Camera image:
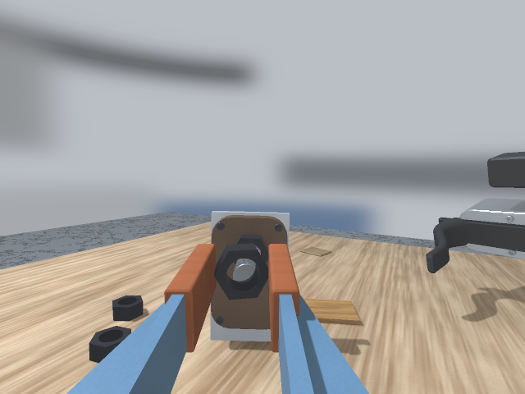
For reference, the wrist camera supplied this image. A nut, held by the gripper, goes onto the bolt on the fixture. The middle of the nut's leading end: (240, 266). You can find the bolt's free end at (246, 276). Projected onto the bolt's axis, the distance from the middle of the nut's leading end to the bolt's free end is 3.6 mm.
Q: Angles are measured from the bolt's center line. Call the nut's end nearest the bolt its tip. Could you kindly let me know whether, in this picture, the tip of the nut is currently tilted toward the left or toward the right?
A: The tip is tilted toward the left.
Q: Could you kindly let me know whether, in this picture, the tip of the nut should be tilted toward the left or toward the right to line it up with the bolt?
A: The tip should be tilted toward the right.
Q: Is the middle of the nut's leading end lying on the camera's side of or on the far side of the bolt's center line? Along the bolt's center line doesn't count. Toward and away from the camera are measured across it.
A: Camera's side
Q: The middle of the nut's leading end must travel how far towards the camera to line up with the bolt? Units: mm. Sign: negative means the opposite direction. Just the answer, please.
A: -5.3
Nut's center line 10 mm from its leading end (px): (243, 274)
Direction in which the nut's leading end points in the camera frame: [-0.18, -0.09, 0.98]
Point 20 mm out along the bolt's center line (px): (242, 296)
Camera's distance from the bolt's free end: 13.0 cm
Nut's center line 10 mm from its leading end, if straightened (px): (238, 274)
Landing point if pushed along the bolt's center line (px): (241, 263)
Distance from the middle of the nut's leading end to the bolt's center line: 6.3 mm
